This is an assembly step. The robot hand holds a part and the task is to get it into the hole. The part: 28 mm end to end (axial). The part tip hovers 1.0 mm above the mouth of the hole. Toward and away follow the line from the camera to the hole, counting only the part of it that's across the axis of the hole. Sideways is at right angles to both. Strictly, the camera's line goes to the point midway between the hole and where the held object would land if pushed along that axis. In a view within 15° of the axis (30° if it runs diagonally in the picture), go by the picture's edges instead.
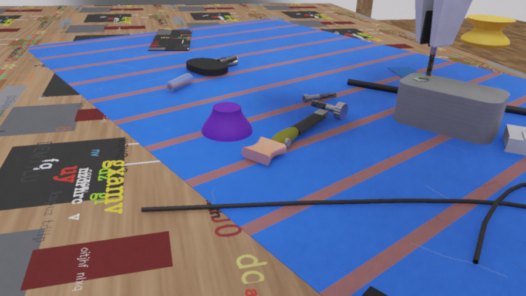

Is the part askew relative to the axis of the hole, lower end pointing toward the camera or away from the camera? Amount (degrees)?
Hard to tell from this view: probably between 12° toward and 20° away. A closer look or another angle would help.

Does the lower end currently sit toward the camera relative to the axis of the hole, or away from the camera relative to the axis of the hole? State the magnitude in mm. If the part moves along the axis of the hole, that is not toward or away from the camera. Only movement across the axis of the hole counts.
Unclear from this view: somewhere between 3 mm away and 14 mm away. A closer look or another angle would help.

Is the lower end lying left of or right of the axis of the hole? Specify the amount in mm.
right, 4 mm

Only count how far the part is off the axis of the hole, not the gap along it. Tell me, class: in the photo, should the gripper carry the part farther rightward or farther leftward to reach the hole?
It should carry it farther leftward.

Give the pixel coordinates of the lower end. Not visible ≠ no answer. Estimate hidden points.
[428, 75]

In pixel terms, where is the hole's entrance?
[421, 78]

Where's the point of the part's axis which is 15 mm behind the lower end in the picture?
[432, 53]

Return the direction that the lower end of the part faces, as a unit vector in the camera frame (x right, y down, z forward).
[-0.03, 0.89, 0.45]

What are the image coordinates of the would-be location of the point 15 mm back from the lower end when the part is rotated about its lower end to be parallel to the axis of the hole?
[432, 53]

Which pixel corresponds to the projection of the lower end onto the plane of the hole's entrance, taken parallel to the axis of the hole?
[428, 76]
